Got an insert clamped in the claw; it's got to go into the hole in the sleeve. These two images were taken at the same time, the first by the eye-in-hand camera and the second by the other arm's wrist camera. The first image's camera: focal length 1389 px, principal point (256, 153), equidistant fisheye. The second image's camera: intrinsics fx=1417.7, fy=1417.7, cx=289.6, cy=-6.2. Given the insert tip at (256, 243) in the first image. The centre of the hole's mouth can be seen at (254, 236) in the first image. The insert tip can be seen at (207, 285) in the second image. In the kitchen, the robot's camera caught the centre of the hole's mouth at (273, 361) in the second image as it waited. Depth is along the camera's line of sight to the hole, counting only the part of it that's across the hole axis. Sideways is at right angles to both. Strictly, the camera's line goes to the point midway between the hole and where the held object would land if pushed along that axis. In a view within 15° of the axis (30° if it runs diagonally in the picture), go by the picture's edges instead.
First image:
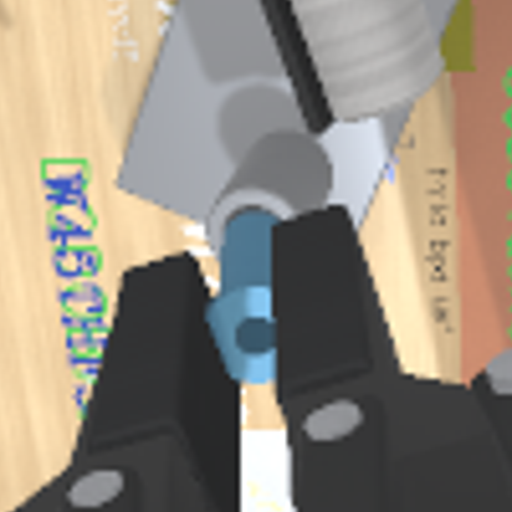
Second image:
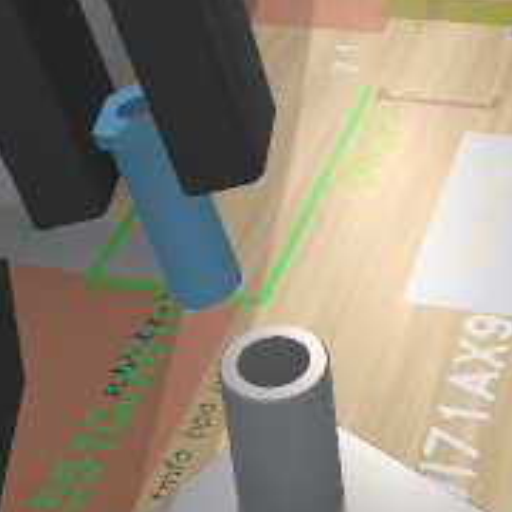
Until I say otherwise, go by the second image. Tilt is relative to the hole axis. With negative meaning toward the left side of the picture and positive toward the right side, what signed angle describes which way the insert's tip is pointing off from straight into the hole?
+11°
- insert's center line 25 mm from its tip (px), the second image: (137, 111)
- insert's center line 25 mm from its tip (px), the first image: (256, 333)
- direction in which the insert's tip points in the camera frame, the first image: [0.00, -0.34, 0.94]
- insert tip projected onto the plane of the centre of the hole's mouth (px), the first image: (282, 194)
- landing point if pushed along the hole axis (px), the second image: (223, 390)
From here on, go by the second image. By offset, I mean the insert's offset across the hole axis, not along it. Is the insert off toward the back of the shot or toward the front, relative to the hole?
Toward the front
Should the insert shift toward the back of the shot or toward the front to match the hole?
Toward the back
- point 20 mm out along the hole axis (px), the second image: (257, 236)
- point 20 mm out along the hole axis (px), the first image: (221, 299)
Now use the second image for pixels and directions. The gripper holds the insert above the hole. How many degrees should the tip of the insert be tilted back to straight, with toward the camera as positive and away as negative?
-5°
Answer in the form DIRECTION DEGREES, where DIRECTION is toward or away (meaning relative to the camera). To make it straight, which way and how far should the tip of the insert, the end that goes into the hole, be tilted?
away 5
